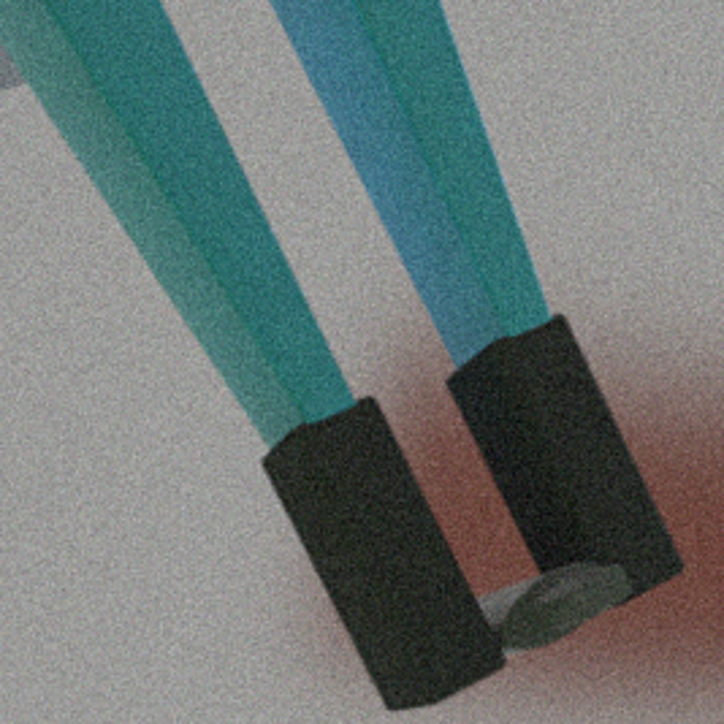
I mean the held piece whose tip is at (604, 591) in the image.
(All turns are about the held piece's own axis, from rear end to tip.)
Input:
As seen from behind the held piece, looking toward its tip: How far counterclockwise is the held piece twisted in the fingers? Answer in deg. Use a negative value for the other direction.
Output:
-7.1
